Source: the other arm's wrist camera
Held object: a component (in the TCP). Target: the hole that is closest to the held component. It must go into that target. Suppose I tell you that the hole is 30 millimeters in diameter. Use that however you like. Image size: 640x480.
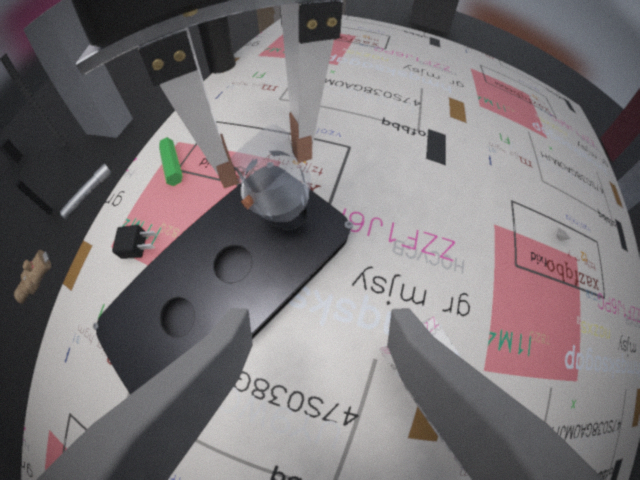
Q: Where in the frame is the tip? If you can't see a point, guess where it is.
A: (284, 205)
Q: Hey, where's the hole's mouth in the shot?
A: (287, 212)
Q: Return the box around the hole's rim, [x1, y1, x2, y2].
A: [269, 197, 306, 229]
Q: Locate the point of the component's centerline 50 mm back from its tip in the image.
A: (266, 164)
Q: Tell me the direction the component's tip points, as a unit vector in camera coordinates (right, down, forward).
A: [0.11, 0.38, 0.92]
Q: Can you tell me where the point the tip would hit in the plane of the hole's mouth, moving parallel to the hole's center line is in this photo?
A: (286, 215)
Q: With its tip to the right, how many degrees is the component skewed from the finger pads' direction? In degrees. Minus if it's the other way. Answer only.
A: 8
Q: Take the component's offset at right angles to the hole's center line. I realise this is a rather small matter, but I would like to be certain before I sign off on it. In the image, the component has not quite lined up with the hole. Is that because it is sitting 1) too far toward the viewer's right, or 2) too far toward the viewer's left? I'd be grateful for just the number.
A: 2
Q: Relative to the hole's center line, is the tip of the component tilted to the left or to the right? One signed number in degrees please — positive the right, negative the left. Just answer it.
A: 8
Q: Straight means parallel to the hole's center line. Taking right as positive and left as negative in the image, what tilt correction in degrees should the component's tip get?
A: -8°
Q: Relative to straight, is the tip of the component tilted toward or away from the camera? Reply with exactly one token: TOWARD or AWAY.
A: AWAY
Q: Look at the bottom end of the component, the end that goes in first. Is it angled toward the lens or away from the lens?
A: away
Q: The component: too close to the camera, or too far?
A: Too close
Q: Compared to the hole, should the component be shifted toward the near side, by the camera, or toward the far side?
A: Toward the far side, 2.6 mm.
